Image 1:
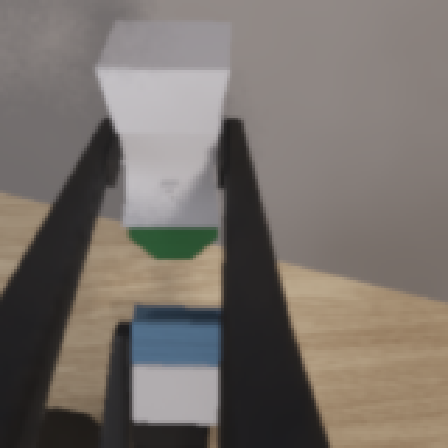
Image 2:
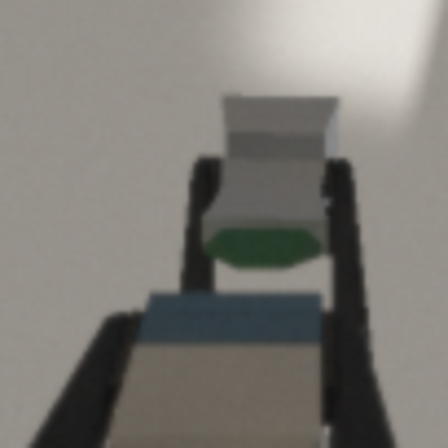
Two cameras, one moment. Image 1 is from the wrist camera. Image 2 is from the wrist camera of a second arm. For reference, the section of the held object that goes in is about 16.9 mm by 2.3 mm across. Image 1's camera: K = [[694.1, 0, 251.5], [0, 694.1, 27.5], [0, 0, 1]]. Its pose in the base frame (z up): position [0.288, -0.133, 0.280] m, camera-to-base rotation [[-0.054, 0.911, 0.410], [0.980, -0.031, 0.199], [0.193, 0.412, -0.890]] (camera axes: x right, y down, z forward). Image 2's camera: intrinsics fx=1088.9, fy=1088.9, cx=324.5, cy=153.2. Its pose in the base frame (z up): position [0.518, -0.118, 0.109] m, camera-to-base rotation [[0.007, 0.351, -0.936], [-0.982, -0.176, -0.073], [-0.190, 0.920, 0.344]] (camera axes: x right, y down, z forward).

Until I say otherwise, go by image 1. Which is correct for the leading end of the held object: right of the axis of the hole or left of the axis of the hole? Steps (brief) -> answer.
Tip at (174, 258), hole at (183, 314)
Gap along the axis ≈ 17.1 mm
Pushed straight in, it lands at (173, 326)
Its miss has a component of 9.9 px left
Scale that way ≈ 4.94 px/mm
Offset = 9.9 / 4.94 = 2.0 mm
Answer: Left
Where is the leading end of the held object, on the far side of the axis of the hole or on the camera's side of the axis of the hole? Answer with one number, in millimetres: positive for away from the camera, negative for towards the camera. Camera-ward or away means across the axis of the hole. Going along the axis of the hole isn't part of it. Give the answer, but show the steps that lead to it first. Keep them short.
Tip at (174, 258), hole at (183, 314)
Gap along the axis ≈ 17.1 mm
Pushed straight in, it lands at (173, 326)
Its miss has a component of 11.7 px towards the camera
Scale that way ≈ 3.77 px/mm
Offset = 11.7 / 3.77 = 3.1 mm
Answer: -3.1
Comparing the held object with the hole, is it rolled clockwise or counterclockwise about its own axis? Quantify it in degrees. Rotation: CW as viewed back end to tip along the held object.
1° counterclockwise
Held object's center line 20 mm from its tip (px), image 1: (171, 171)
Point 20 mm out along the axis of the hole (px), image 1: (184, 235)
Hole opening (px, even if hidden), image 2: (236, 311)
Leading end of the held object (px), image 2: (259, 266)
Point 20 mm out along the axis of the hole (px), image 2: (247, 236)
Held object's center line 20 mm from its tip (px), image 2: (269, 207)
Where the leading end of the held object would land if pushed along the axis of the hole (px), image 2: (251, 334)
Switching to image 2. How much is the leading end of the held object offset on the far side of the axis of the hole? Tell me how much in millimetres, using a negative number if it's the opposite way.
3.0
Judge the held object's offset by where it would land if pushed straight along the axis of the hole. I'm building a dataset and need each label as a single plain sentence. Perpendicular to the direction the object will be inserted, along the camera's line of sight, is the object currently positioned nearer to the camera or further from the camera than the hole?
It is positioned further from the camera.
